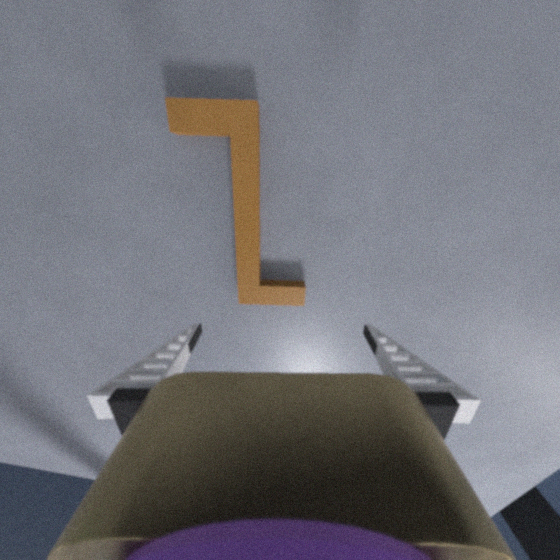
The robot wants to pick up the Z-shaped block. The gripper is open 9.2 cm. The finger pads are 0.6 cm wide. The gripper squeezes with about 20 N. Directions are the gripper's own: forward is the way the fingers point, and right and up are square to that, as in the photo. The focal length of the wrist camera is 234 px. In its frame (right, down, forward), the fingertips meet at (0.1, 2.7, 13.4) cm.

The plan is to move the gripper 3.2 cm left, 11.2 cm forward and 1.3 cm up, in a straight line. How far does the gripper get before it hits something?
About 10.1 cm
